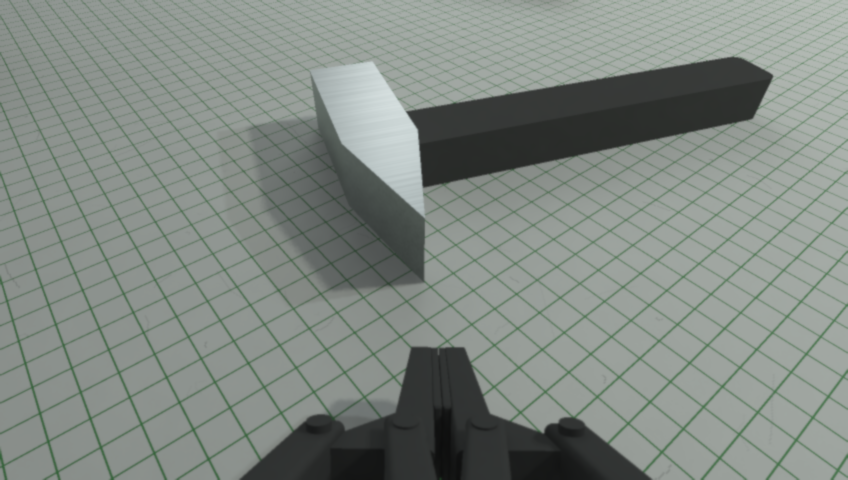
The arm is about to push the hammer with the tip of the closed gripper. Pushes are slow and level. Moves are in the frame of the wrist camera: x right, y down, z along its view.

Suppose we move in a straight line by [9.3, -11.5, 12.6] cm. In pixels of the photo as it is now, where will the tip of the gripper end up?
[612, 88]

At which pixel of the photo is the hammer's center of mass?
[393, 141]

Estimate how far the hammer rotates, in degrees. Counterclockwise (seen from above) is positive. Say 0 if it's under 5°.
17

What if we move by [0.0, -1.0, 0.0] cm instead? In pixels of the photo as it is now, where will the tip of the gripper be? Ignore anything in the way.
[437, 340]

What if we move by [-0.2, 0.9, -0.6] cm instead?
[430, 418]

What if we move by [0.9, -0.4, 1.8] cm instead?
[466, 349]

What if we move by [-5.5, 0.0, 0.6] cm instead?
[241, 372]
